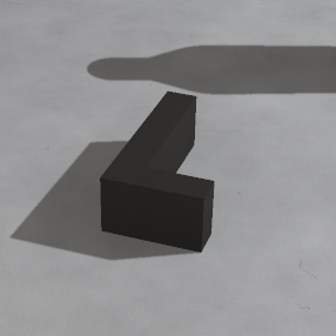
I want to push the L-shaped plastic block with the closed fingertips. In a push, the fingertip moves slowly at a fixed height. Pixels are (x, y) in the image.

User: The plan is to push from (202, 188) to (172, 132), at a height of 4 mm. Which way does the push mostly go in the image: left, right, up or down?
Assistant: up

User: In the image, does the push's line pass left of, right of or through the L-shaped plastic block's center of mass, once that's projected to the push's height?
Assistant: Right of it

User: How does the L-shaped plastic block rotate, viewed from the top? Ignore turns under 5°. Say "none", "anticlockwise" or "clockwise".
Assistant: anticlockwise
